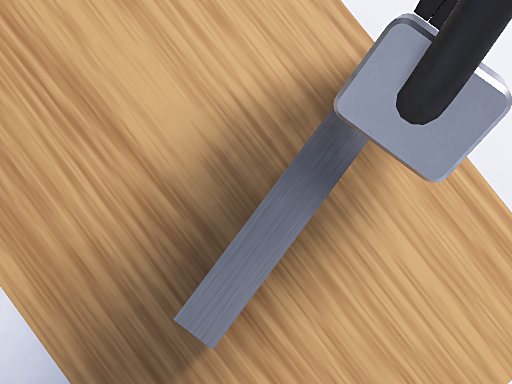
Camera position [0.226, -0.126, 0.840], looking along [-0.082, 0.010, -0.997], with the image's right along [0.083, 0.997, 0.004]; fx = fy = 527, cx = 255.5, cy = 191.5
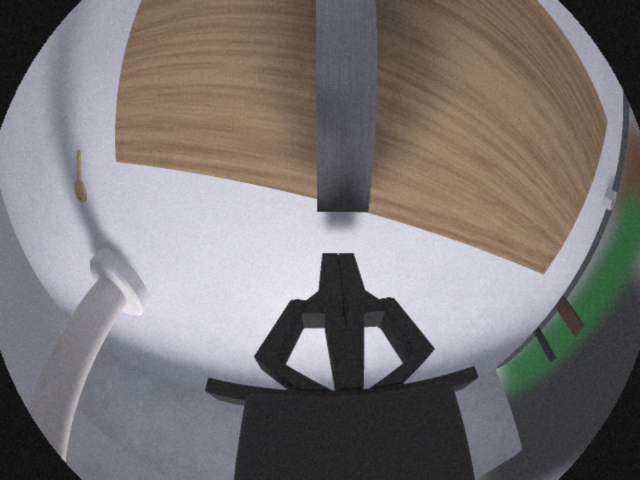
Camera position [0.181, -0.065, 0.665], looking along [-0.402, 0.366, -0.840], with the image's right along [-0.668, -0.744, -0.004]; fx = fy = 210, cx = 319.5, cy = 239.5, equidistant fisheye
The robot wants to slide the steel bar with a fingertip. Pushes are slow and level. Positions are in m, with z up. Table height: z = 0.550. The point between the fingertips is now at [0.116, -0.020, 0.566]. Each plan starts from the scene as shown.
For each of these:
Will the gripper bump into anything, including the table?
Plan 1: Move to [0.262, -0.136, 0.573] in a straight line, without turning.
Yes
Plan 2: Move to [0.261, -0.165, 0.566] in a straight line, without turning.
Yes
